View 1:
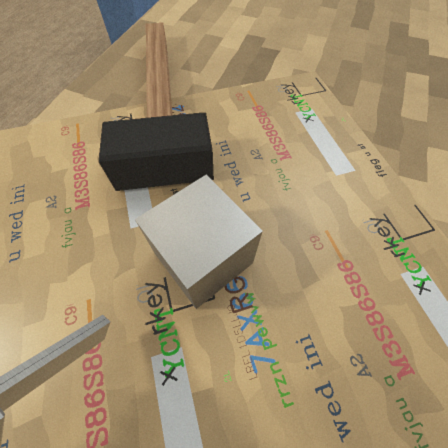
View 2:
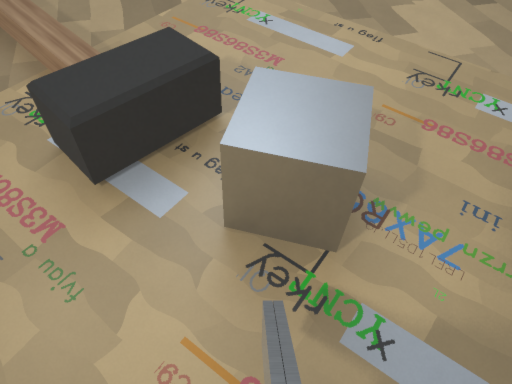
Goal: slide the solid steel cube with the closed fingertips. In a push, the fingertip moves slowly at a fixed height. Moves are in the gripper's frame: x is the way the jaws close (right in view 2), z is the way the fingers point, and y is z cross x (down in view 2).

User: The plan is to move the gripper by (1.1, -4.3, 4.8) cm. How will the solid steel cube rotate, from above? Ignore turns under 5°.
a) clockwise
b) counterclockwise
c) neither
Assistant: c
